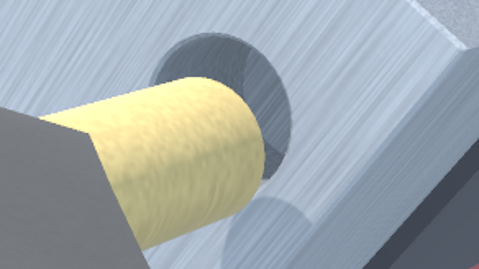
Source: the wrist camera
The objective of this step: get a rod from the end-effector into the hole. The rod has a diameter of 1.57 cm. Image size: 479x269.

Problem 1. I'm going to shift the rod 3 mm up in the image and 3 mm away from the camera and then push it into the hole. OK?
Yes. It's already straight, so go ahead.

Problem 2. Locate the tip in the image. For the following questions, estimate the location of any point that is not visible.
(210, 145)

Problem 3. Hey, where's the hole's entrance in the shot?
(216, 117)

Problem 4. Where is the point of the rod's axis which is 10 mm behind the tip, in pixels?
(158, 163)

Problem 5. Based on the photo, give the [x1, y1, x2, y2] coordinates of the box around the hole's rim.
[149, 37, 288, 196]

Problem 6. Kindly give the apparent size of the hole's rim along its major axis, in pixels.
162

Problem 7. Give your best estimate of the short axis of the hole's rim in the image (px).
136

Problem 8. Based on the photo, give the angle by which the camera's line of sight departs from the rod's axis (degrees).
35

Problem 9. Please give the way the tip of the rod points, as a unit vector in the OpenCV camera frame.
[0.67, -0.20, 0.72]

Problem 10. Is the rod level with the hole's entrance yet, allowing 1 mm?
No

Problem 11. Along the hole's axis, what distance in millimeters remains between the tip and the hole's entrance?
7 mm

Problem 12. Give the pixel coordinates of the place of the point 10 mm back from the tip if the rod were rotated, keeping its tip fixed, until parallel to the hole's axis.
(158, 163)

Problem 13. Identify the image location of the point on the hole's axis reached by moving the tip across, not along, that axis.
(181, 128)

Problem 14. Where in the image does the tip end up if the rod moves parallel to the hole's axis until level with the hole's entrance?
(245, 134)
